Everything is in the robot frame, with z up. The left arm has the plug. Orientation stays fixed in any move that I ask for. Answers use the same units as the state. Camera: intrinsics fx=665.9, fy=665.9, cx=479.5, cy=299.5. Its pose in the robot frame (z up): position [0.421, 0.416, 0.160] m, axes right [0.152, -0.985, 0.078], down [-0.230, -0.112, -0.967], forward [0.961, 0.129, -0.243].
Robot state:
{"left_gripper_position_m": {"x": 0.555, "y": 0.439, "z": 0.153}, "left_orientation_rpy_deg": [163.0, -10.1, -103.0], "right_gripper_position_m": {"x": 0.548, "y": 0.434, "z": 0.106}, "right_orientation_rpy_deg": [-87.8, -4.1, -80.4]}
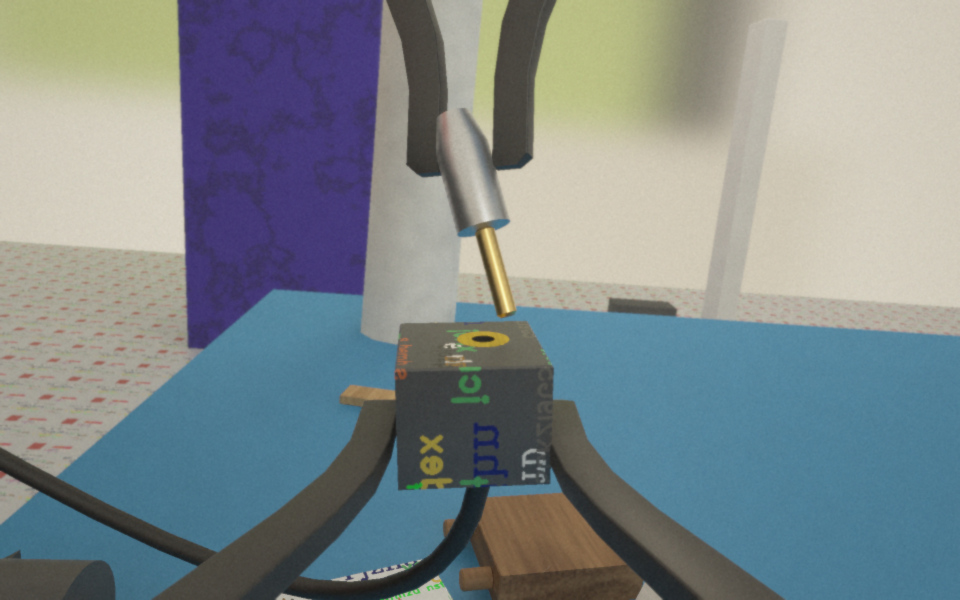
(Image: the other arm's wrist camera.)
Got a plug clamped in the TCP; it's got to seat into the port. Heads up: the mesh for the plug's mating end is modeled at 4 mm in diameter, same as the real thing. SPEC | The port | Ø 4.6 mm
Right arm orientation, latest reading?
[-87.8, -4.1, -80.4]
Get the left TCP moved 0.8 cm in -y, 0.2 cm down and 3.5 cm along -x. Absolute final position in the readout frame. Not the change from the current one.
{"x": 0.520, "y": 0.431, "z": 0.151}
